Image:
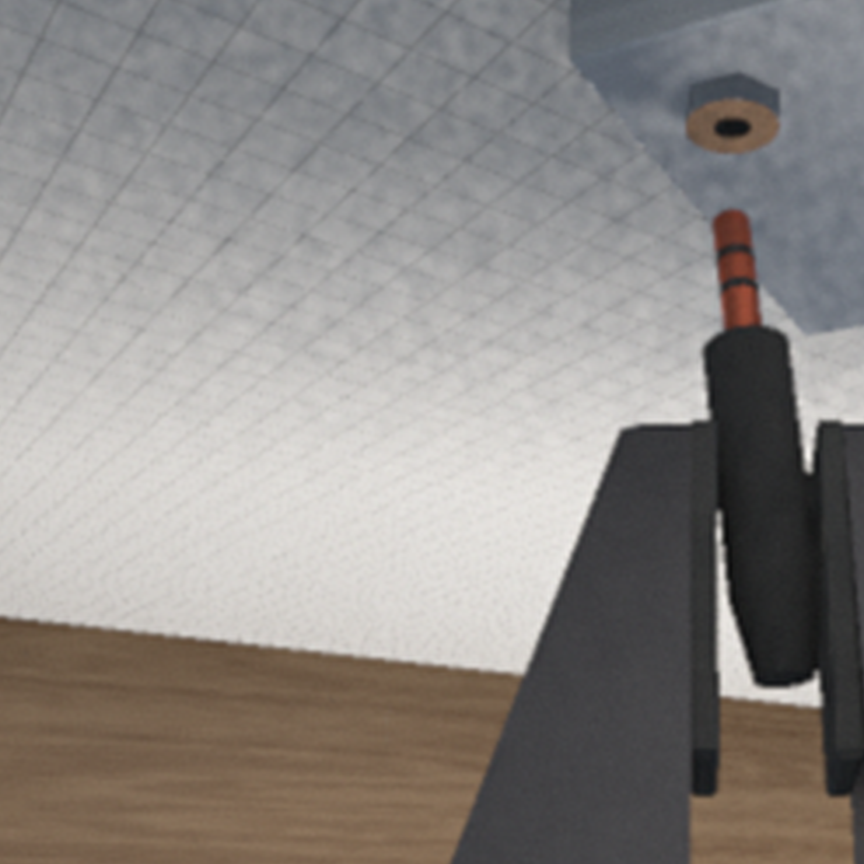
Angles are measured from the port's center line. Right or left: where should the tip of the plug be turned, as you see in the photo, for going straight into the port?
right

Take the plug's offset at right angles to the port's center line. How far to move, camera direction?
2.8 mm away from the camera.

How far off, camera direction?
2.8 mm too close to the camera.

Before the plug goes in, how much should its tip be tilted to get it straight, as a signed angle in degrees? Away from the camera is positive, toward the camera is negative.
-8°

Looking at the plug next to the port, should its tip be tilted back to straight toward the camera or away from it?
Its tip should be tilted back toward the camera.

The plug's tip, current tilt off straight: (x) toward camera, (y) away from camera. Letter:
y
